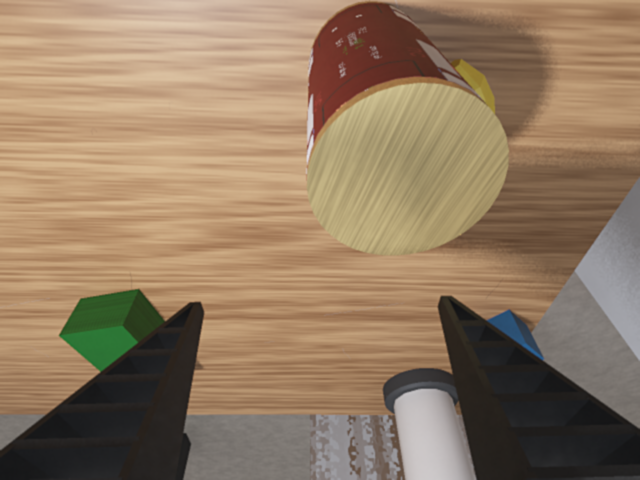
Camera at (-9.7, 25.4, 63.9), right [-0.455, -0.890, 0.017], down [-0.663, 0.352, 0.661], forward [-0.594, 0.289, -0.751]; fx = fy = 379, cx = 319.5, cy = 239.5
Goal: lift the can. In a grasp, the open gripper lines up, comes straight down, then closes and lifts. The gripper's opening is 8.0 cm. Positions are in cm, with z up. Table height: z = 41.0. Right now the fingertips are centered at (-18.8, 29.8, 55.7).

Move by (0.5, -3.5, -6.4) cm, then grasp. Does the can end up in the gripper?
Yes.

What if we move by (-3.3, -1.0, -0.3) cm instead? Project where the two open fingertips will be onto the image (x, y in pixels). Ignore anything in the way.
(279, 339) and (485, 334)

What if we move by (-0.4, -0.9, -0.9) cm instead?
(235, 285) and (459, 279)

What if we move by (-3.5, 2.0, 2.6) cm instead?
(205, 435) and (429, 430)

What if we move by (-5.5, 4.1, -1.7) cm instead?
(215, 366) and (378, 362)
